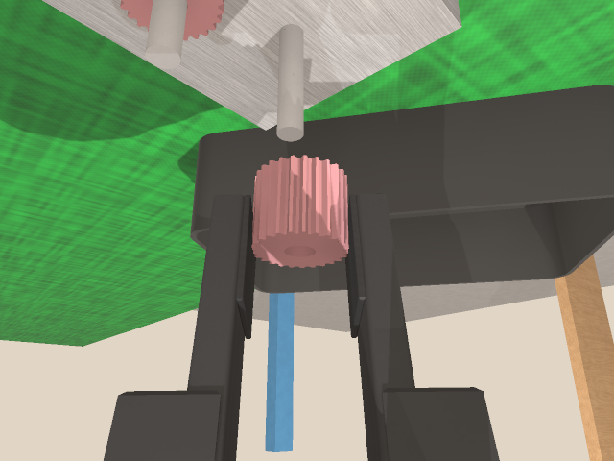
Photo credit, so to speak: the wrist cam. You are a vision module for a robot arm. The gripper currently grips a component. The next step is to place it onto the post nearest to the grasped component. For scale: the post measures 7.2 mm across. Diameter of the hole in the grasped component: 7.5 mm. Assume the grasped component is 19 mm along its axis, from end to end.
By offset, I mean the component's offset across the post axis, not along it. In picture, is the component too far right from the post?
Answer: Yes
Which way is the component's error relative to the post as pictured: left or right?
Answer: Right
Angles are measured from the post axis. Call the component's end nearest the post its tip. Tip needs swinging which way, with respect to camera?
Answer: Toward the camera.
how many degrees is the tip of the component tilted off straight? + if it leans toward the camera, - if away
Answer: -3°
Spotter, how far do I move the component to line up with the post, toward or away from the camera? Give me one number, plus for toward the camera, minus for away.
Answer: -2.2 mm
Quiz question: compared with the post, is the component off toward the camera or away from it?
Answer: Toward it
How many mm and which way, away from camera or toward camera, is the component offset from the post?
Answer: 2.2 mm toward the camera.
